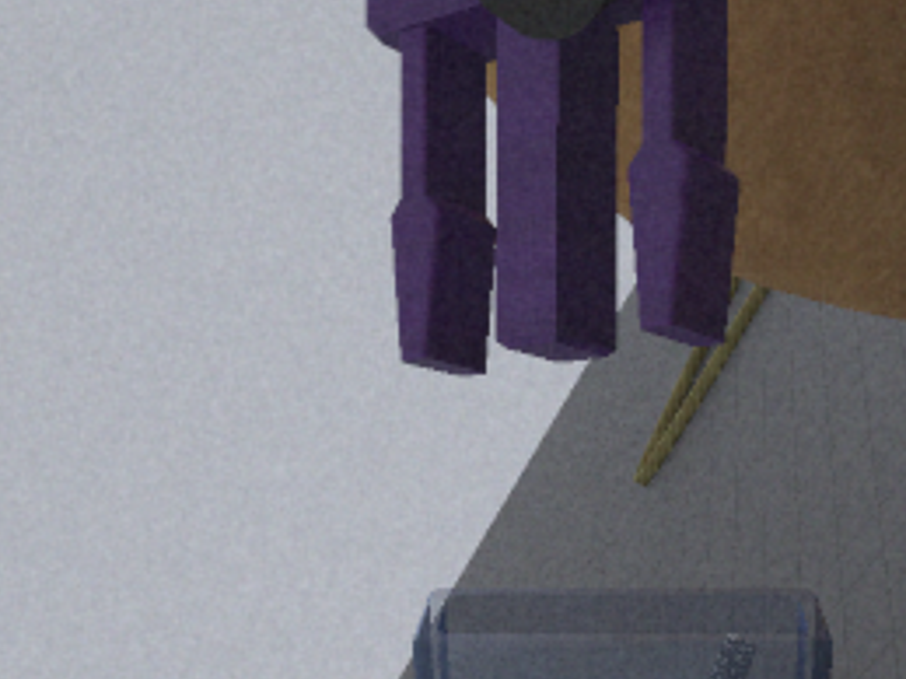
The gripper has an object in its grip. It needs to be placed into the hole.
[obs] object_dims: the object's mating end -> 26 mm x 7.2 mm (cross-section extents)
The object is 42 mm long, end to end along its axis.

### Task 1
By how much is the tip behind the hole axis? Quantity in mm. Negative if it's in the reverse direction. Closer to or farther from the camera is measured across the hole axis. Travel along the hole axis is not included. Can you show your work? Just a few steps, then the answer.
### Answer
Tip at (557, 352), hole at (622, 613)
Gap along the axis ≈ 19.4 mm
Pushed straight in, it lands at (561, 612)
Its miss has a component of 1.7 px away from the viewer
Scale that way ≈ 4.73 px/mm
Offset = 1.7 / 4.73 = 0.4 mm
Final answer: 0.4
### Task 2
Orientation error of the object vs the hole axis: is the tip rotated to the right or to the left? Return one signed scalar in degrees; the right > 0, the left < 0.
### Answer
-1
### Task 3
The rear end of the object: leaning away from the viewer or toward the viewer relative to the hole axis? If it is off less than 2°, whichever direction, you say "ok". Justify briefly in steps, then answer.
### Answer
If it were straight, the object would be seen about 79° from end-on
It's seen about 101° from end-on
Its rear end leans 101 - 79 = 22° away from the viewer, so its tip points toward the viewer
Final answer: Away
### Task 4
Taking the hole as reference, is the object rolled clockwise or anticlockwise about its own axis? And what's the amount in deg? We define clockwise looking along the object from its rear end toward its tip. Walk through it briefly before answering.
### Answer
Across its tip, its midline runs from (430, 369) to (700, 334)
Matched to the hole, that would run from (390, 351) to (724, 353)
So it's rolled about 34° clockwise
Final answer: Clockwise, 34°
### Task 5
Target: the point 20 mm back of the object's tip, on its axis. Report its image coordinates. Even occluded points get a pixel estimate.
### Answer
(558, 63)
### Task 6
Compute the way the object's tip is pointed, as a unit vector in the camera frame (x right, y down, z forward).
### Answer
[-0.01, 1.00, 0.03]
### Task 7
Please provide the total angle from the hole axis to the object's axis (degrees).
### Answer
22°
